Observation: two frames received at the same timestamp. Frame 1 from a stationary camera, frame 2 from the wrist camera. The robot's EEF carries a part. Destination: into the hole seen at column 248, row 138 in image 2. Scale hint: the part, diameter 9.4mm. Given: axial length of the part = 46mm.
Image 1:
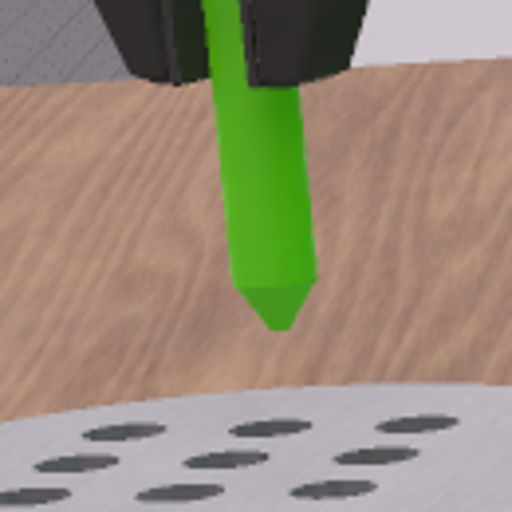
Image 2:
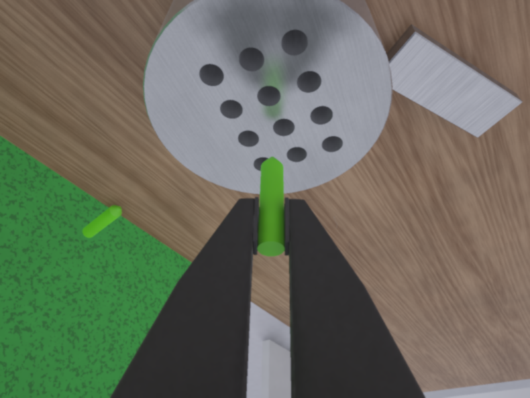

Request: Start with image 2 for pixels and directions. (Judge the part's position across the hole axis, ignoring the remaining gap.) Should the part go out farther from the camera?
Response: Yes
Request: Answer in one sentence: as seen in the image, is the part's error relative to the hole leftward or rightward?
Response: Its error is rightward.
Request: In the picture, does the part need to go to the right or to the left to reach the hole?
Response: It needs to go to the left.
